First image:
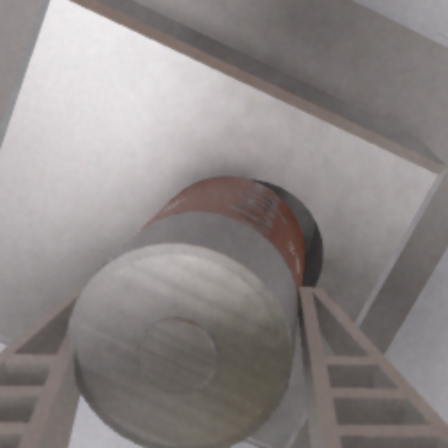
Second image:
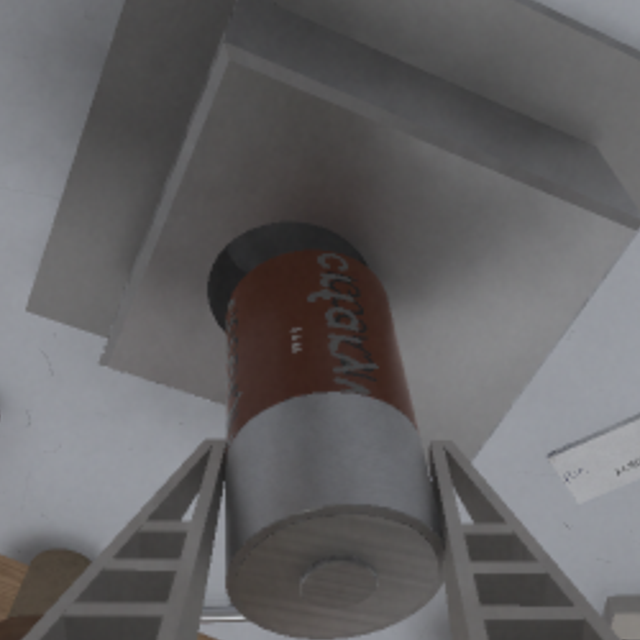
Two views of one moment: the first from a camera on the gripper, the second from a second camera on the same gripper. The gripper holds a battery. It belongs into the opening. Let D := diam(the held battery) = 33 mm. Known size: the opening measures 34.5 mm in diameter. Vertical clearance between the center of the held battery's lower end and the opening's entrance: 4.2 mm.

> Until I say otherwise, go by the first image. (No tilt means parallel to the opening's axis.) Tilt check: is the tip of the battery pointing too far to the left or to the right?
right

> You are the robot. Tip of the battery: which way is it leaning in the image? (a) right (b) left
a

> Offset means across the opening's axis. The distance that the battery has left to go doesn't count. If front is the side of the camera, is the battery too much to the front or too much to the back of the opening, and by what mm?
Too much to the front, 1.9 mm.

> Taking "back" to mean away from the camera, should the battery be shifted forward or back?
back
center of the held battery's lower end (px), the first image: (228, 252)
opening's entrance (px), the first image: (245, 256)
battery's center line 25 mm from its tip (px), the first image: (212, 284)
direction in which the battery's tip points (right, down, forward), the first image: [0.11, -0.32, 0.94]
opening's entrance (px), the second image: (290, 294)
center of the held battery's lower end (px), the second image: (308, 314)
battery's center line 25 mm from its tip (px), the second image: (318, 402)
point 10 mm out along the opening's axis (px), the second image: (289, 322)
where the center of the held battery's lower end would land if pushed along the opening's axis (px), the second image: (308, 303)
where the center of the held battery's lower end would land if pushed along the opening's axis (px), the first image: (228, 246)

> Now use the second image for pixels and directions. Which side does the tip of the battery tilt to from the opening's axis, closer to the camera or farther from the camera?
closer
